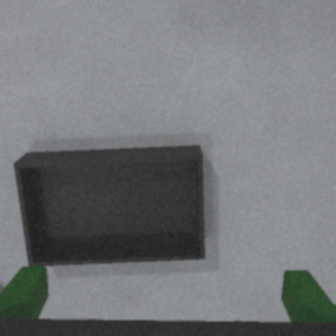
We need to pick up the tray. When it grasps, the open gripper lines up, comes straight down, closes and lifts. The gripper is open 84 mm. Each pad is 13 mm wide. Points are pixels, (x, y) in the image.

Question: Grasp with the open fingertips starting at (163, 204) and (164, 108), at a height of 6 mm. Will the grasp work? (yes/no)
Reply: yes
